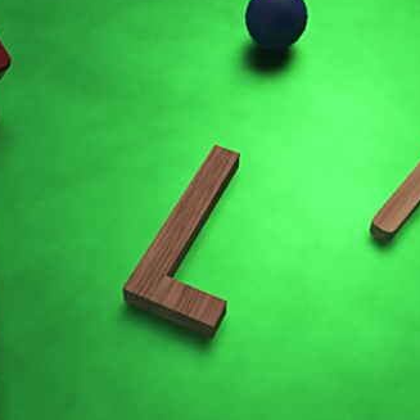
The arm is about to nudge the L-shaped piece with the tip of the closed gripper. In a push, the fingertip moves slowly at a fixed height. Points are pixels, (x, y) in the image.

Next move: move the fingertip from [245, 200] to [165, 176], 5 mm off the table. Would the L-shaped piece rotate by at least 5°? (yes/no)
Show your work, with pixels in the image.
In the image, it goes mostly left.
The center of mass is at [186, 241].
The push's line passes above the center of mass.
Pushing left, above the center of mass, turns it counterclockwise.
Answer: yes
